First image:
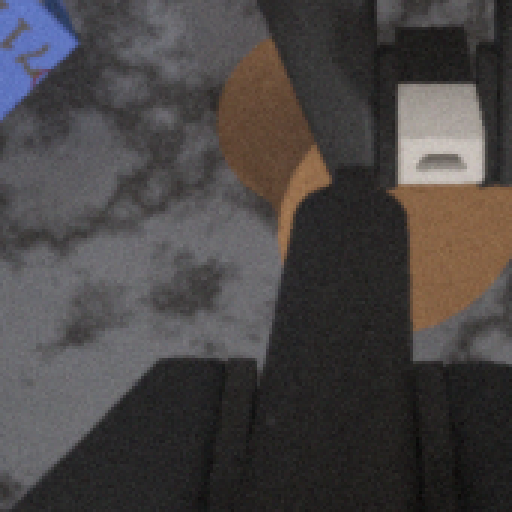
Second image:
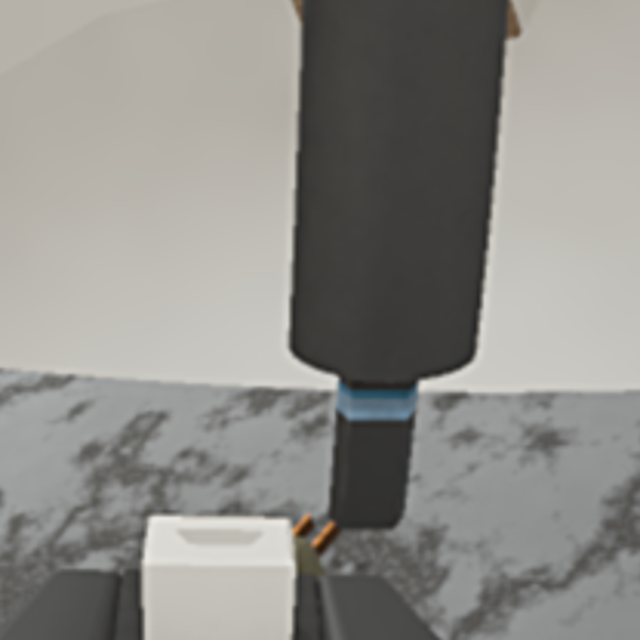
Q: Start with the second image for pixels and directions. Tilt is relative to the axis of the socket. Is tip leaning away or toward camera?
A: away
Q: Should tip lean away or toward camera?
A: toward
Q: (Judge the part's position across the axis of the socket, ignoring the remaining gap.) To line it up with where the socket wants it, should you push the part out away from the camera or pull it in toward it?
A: Pull in
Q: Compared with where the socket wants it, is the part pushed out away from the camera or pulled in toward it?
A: Pushed out
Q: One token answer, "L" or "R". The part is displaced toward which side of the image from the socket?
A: R
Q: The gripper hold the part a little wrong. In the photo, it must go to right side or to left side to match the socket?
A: Left side
